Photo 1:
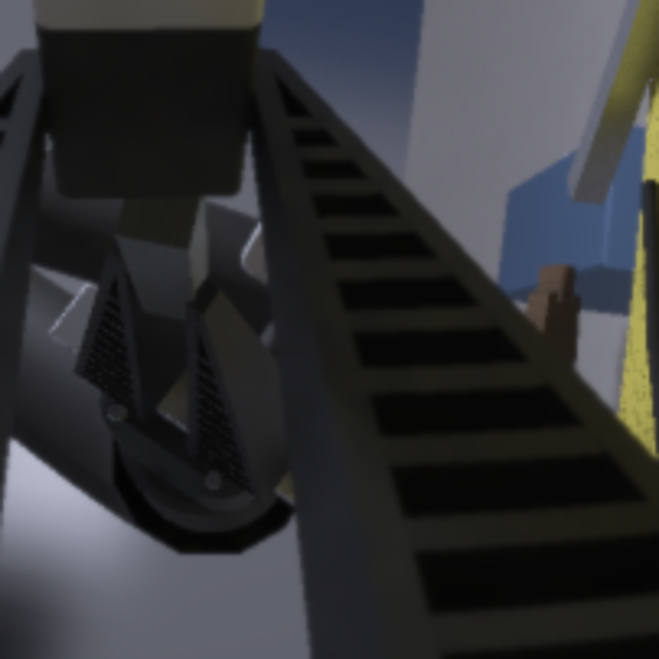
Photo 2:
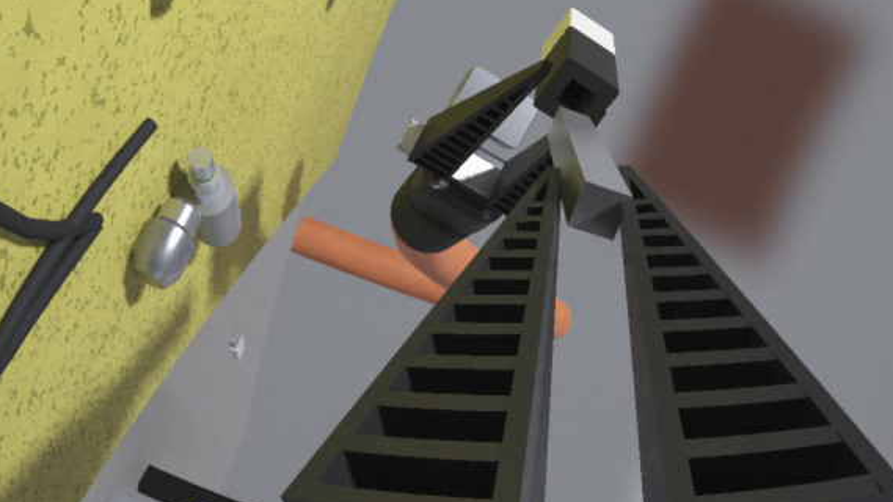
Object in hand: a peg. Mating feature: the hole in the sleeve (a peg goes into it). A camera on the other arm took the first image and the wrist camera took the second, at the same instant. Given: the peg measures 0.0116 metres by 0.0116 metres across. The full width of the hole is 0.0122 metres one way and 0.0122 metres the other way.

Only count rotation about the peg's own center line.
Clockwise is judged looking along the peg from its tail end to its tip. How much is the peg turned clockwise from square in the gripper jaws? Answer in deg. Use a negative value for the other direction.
22.9
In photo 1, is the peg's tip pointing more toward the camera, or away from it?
Toward
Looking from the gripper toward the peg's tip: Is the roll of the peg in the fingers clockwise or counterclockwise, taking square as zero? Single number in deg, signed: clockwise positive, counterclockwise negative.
22.9
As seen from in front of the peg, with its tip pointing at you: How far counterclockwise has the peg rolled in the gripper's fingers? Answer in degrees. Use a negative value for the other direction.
22.9
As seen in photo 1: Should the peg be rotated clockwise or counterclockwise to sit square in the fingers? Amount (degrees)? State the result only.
22.9° clockwise
